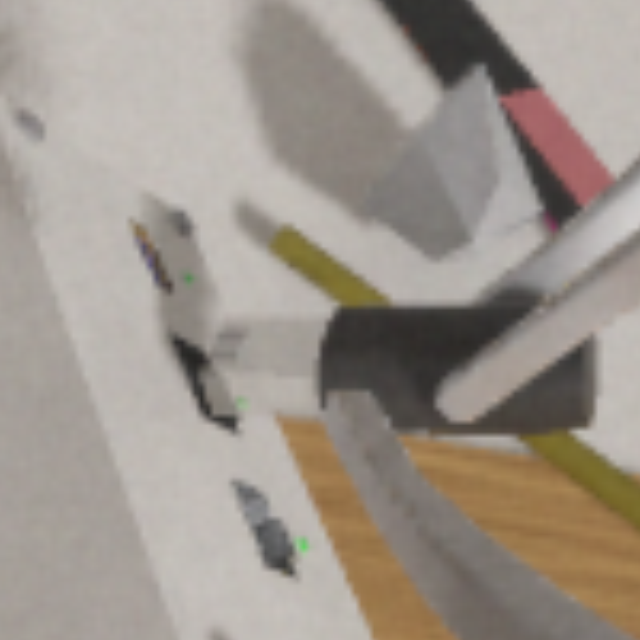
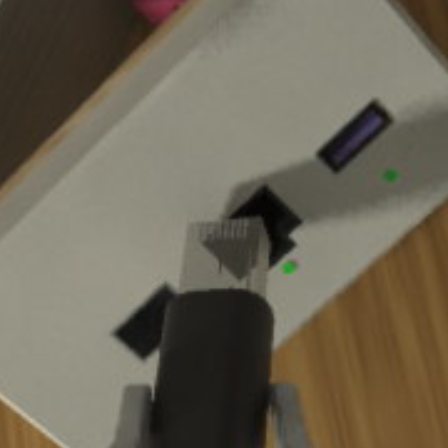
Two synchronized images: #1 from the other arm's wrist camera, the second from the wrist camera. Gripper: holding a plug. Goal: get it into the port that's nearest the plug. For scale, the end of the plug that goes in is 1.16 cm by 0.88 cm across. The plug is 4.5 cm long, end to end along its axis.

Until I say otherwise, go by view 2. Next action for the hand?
Tilt the plug's back end 20 deg right and 28 deg toward the camera, pivoting on its tip. Turn it 29 deg counterclockwise, as seen from its back end. Move the plug 3.3 mm right and 3.1 mm away from the camera. Then push it straight in.

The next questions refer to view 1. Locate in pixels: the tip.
(216, 366)

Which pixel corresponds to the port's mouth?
(204, 383)

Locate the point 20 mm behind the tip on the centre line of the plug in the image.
(374, 368)

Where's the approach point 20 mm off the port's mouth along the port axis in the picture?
(327, 297)

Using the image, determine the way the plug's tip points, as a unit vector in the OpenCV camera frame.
[-0.89, 0.02, 0.46]

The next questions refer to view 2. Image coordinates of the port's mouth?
(252, 232)

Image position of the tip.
(229, 232)

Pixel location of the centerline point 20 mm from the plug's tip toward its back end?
(217, 340)

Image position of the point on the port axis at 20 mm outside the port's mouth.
(270, 279)

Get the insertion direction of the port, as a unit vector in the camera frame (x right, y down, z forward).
[-0.11, -0.39, 0.92]

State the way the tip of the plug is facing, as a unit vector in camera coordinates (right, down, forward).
[0.09, -0.81, 0.57]

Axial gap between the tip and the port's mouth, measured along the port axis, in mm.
4.4 mm

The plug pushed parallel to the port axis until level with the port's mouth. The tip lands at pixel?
(226, 222)

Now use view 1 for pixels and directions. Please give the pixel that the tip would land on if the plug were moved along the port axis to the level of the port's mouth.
(190, 385)

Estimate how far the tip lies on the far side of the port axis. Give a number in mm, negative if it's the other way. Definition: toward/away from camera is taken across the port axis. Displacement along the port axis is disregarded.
-4.4

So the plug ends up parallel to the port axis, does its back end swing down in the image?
no

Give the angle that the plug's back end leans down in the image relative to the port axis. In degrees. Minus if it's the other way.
+34
